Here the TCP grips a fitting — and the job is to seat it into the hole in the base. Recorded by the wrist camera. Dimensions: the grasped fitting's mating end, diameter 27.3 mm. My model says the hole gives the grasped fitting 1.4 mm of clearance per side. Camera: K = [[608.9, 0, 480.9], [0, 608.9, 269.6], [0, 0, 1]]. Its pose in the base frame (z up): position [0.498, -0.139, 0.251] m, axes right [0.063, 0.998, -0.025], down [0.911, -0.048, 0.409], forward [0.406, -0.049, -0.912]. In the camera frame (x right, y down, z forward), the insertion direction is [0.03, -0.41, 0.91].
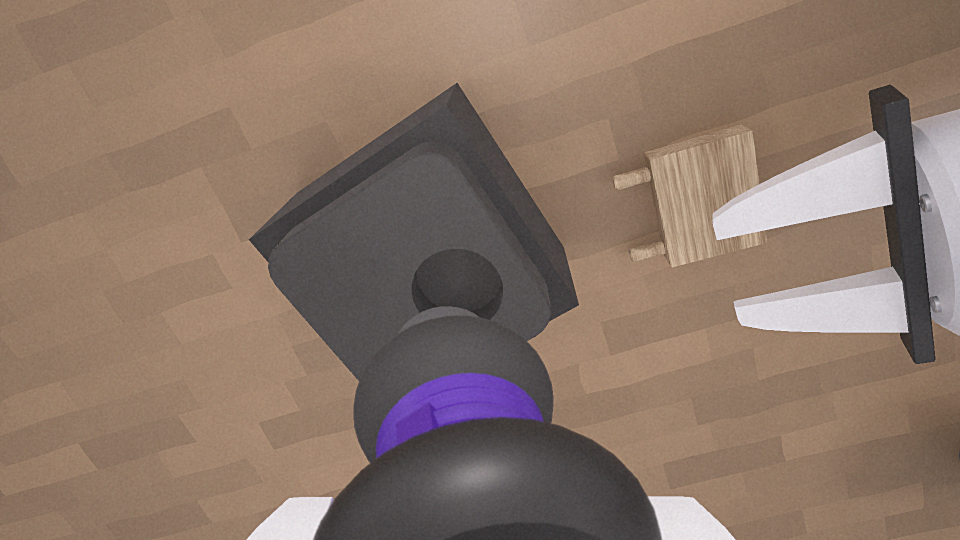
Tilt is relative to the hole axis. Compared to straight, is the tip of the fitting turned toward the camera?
No
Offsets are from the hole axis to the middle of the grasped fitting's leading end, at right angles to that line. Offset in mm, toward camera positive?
2 mm
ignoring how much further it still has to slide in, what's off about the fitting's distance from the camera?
it's too close
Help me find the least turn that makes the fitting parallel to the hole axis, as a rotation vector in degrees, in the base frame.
[10, 0, 0]
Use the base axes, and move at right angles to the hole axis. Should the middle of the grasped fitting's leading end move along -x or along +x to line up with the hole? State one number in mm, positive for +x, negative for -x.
2
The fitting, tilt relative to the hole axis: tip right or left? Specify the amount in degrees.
10° left
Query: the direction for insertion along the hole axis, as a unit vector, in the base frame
[0.00, 0.00, -1.00]
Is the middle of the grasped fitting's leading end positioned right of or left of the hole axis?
Left
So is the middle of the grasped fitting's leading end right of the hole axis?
No
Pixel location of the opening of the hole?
x=457, y=291
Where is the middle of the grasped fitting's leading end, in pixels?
x=443, y=349
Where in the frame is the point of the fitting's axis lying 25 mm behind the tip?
x=454, y=405
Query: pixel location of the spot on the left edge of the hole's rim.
x=411, y=284
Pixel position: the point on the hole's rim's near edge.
x=463, y=249
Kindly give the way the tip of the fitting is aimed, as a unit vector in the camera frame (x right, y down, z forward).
[-0.16, -0.40, 0.90]
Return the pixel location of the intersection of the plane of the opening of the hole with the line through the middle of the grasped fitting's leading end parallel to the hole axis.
x=453, y=285
